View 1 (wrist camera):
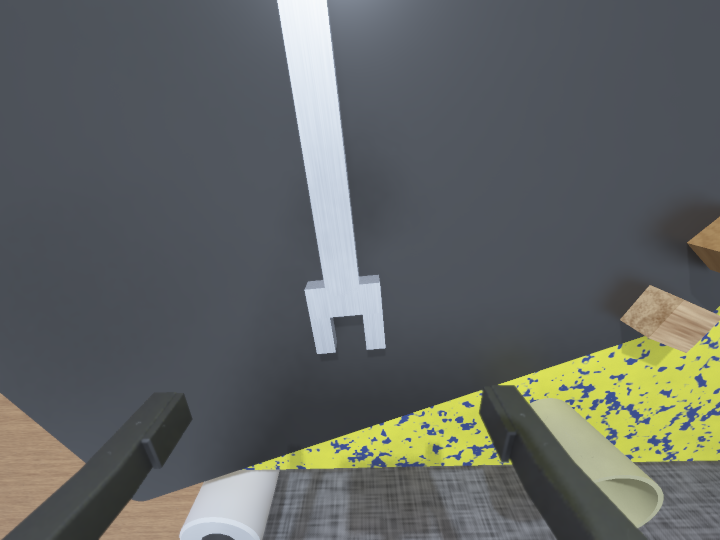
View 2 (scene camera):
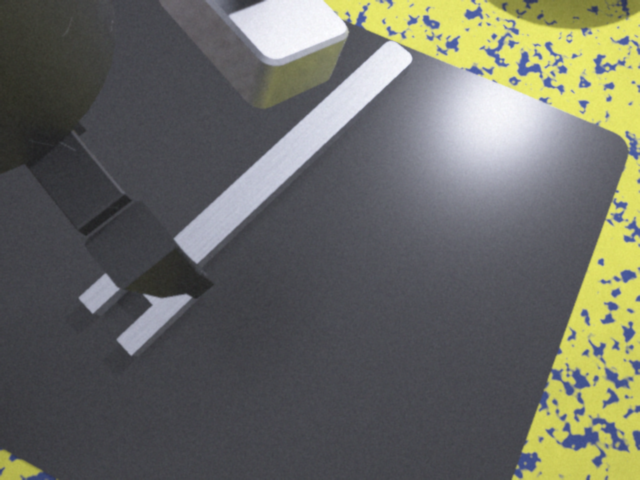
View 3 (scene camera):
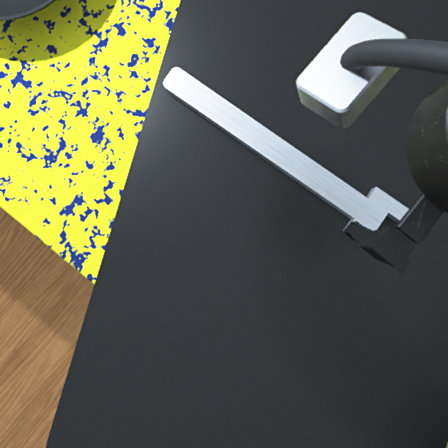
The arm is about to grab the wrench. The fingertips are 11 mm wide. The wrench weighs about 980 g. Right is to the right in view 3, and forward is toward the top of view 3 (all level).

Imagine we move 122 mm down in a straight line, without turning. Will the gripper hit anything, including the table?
No
